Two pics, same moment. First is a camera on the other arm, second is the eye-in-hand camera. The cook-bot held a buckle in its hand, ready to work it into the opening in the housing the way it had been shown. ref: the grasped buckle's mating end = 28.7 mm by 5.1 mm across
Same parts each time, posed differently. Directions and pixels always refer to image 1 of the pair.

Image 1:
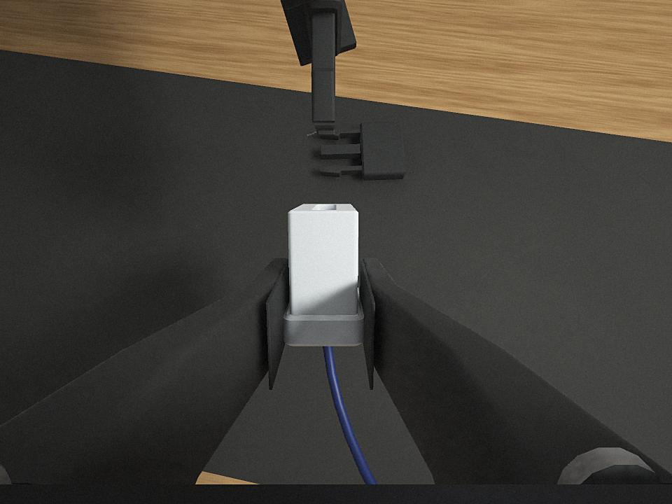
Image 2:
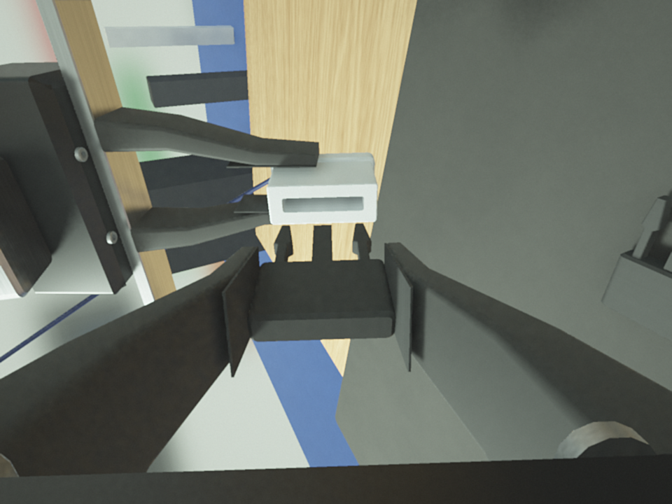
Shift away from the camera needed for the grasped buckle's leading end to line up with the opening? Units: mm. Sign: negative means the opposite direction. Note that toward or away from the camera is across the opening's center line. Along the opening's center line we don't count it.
0
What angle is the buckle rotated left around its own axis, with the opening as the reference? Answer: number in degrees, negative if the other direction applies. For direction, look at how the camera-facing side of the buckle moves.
0
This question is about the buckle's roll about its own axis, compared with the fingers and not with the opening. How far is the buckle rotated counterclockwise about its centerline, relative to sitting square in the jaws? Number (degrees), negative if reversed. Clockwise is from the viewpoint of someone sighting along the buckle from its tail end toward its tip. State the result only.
0
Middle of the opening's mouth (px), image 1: (325, 206)

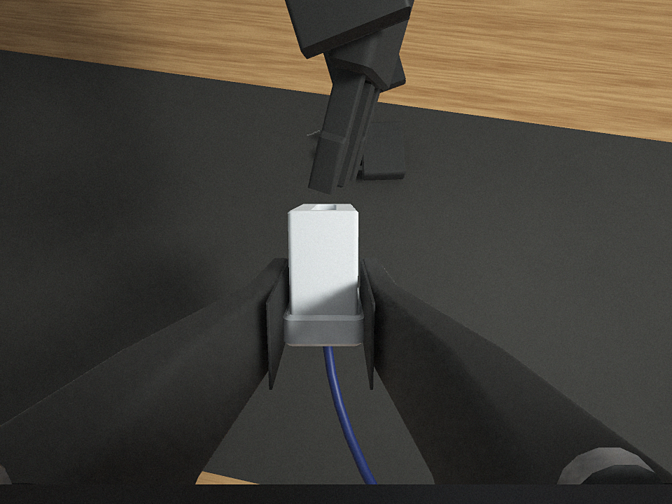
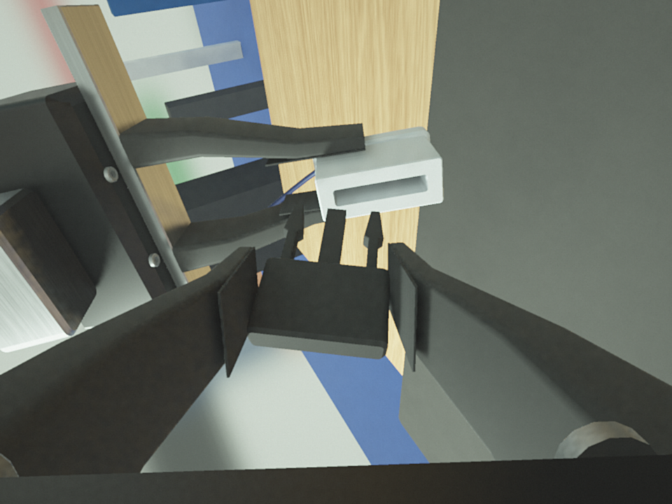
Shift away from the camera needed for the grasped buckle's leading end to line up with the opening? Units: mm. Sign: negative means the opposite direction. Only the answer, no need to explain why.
14
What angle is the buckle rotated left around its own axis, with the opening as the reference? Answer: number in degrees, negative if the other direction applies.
12
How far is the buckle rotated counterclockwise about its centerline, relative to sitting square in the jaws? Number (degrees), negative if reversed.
-2
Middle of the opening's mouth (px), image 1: (325, 206)

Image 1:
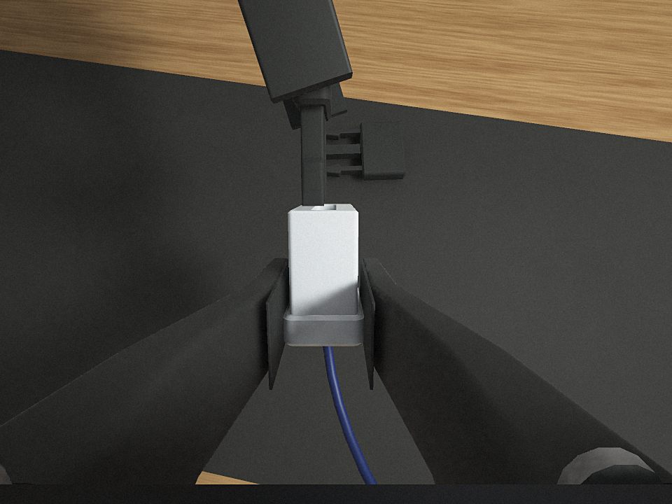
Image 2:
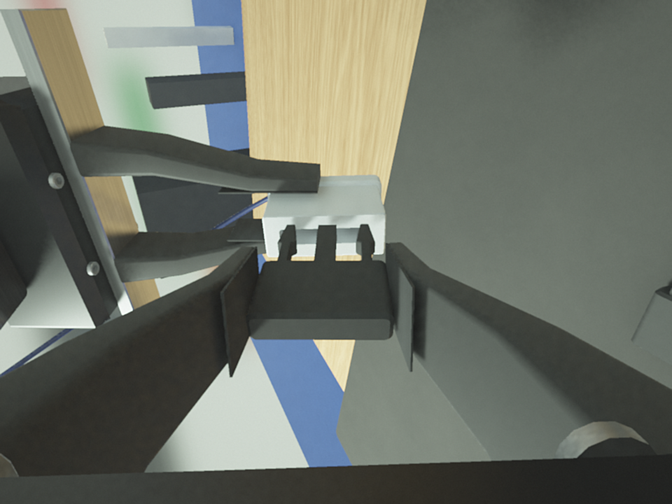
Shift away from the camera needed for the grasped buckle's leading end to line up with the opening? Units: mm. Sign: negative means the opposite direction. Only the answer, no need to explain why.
-1
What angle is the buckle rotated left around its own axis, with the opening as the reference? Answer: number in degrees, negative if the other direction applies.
0
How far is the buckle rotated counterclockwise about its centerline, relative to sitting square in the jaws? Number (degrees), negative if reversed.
0
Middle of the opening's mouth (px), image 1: (325, 206)

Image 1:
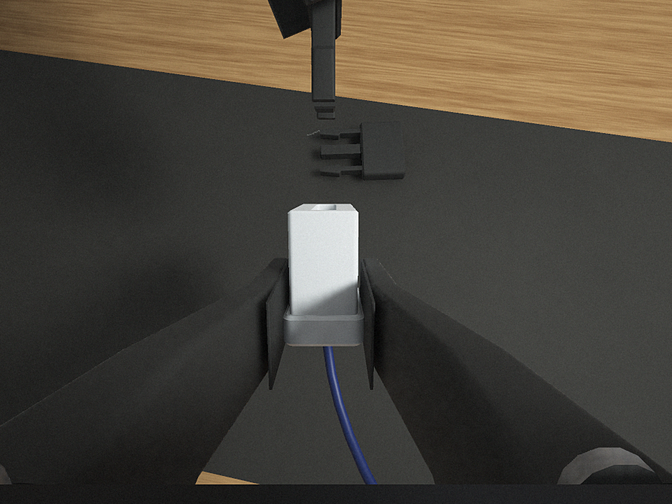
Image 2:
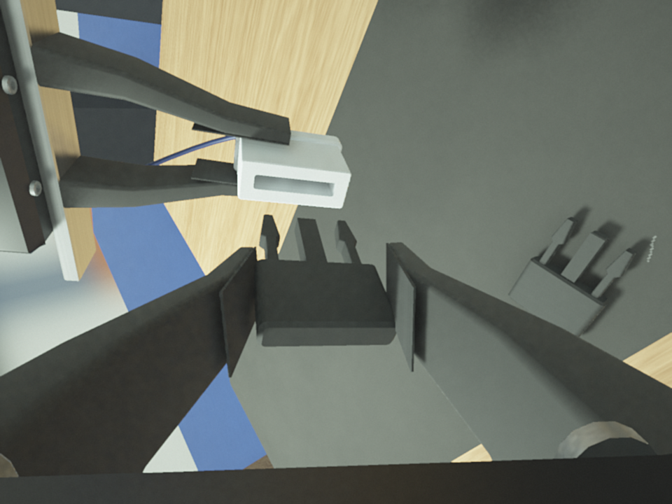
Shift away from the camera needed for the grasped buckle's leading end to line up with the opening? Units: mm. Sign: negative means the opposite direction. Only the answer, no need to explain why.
0
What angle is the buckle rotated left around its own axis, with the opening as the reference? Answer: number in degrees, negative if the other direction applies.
0
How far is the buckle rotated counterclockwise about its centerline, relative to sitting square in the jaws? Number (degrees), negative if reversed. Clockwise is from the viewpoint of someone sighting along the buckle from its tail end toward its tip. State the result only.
-14
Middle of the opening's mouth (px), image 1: (325, 206)
